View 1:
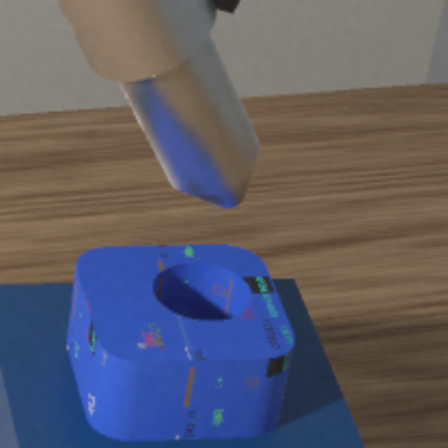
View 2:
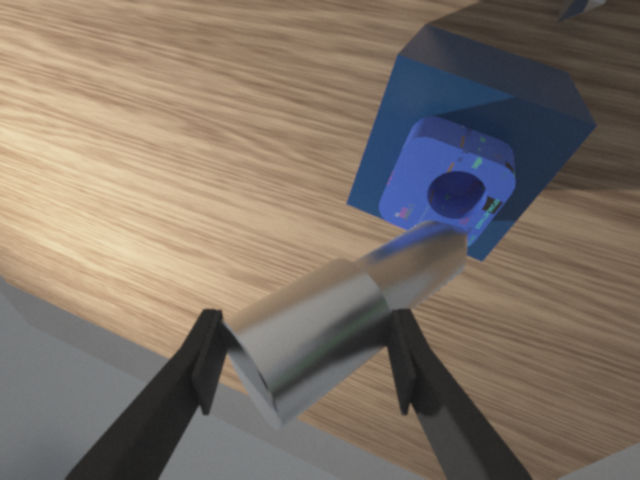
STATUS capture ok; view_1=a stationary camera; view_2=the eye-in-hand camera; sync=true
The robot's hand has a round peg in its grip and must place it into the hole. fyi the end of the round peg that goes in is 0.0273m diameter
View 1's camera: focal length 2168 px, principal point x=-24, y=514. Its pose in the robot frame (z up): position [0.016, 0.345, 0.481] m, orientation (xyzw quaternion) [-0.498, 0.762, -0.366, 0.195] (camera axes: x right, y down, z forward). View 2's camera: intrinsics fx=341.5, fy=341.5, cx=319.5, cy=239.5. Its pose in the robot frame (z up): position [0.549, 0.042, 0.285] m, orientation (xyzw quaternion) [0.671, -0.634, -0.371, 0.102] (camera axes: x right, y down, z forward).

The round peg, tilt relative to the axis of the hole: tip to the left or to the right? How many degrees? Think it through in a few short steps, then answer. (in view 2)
Tip at x=459, y=235
50 mm back along its center line: x=383, y=285
If it were straight, that would be at x=447, y=319
The difference has a component of 69.3 px to the left
At about 2.82 px/mm, that's 69.3 / 2.82 = 24.6 mm
Its back end leans asin(24.6 / 50) = 29° that way, so its tip points to the right
=> 29 degrees right
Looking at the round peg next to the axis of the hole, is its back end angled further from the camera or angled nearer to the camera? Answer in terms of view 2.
Nearer
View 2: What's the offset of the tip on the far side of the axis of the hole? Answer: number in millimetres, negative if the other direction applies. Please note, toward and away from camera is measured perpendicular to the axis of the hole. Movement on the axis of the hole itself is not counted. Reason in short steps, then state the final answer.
View 2: tip at x=459, y=235, hole at x=455, y=196
View 1: tip at x=231, y=197, hole at x=202, y=291
Let g be the gap along the axis, d the offset away from view 2's camera, and s the offset to the right in view 2
s ≈ 4.2 mm
In view 2 it looks 17.2 mm out along the axis: 0.52 g + 0.86 d - 0.02 s = 17.2
In view 1 it looks 27.6 mm out along the axis: 0.82 g - 0.45 d + 0.35 s = 27.6
Solving: g = 32.2 mm, d = 0.6 mm
=> 0.6
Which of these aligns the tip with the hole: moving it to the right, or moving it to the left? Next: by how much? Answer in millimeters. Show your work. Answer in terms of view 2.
Tip at x=459, y=235, hole at x=455, y=196
Gap along the axis ≈ 32.1 mm
Pushed straight in, it lands at x=464, y=198
Its miss has a component of 8.6 px to the right
Scale that way ≈ 2.05 px/mm
Offset = 8.6 / 2.05 = 4.2 mm
=> 4.2 mm left
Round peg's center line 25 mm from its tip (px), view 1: x=201, y=136
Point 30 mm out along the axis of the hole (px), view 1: x=216, y=205
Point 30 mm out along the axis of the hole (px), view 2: x=450, y=229
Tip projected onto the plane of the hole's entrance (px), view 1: x=215, y=289
